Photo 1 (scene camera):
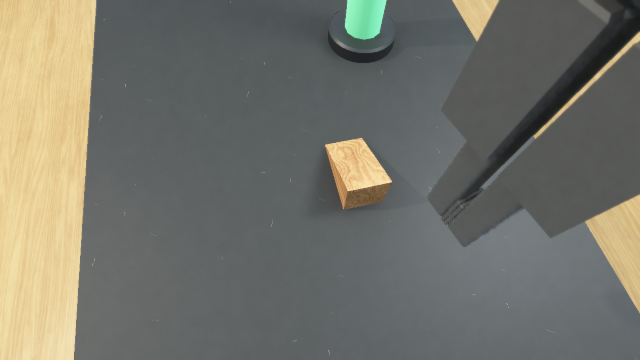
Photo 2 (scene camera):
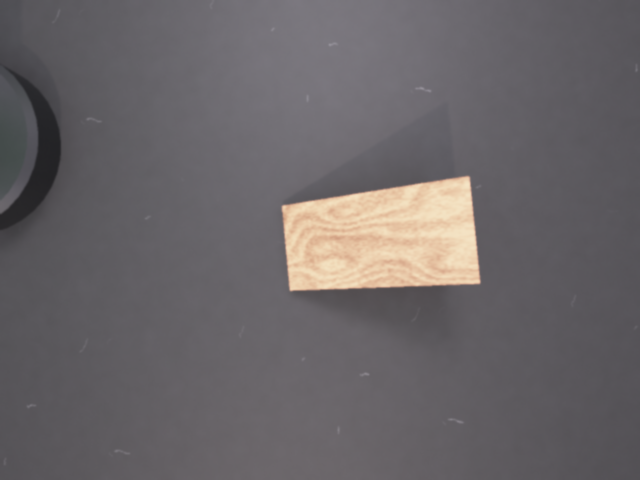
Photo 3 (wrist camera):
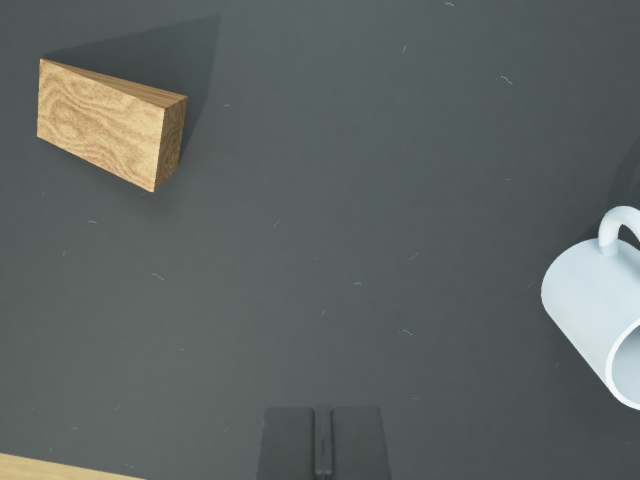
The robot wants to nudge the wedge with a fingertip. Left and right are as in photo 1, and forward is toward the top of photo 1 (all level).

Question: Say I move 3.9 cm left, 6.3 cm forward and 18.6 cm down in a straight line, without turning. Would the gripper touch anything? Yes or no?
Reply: No
